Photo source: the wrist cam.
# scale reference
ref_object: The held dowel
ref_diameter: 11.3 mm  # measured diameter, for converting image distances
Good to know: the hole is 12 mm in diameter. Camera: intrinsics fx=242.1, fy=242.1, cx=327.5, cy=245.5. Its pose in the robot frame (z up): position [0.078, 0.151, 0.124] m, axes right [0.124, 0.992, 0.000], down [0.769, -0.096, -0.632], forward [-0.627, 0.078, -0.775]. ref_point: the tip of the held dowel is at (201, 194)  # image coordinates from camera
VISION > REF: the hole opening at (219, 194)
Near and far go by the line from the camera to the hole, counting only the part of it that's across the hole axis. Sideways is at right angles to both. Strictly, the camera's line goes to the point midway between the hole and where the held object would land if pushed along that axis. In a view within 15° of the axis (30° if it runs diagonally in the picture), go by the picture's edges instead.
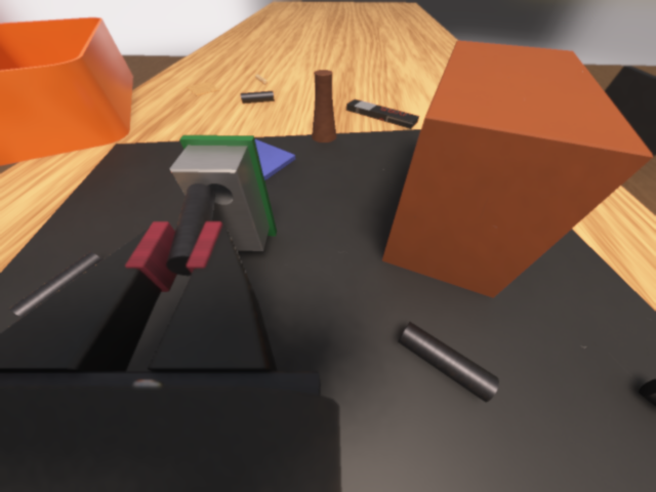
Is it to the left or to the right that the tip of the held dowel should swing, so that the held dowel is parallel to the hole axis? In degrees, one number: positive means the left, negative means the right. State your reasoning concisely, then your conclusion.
Tip at (201, 194)
30 mm back along its center line: (190, 246)
If it were straight, that would be at (171, 248)
The difference has a component of 16.3 px to the right
At about 3.19 px/mm, that's 16.3 / 3.19 = 5.1 mm
Its back end leans asin(5.1 / 30) = 10° that way, so its tip points to the left
Final answer: -10

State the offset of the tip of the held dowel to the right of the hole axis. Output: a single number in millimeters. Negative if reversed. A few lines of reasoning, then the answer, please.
Tip at (201, 194), hole at (219, 194)
Gap along the axis ≈ 2.6 mm
Pushed straight in, it lands at (203, 190)
Its miss has a component of 16.0 px to the left
Scale that way ≈ 2.54 px/mm
Offset = 16.0 / 2.54 = 6.3 mm
Final answer: -6.3

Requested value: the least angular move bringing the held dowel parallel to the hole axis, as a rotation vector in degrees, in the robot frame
[0, 0, -13]

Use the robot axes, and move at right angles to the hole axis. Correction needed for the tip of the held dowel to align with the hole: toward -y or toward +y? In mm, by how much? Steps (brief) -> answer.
Move to the right ≈ 6.3 mm, along [0.12, 0.77, -0.62]
Move further from the camera ≈ -2.4 mm, along [-0.09, -0.61, -0.78]
y: 6.3 × 0.77 + -2.4 × -0.61 = 6.3 mm
Final answer: +y, 6.3 mm

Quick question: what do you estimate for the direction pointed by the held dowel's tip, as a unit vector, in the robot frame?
[-1.00, -0.07, -0.01]

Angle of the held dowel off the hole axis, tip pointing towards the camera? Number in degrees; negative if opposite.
-8

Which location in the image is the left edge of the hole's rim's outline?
(205, 187)

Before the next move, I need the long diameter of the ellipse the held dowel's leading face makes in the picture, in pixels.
30 px

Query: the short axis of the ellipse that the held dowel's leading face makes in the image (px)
20 px

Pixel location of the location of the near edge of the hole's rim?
(224, 185)

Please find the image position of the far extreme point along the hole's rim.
(215, 202)

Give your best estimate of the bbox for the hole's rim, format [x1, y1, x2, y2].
[205, 183, 233, 204]

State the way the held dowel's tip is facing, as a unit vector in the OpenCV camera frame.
[-0.20, -0.75, 0.63]

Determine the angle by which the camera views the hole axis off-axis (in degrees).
45°

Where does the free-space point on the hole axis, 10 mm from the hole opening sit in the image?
(212, 209)

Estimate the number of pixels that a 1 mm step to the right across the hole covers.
2.5
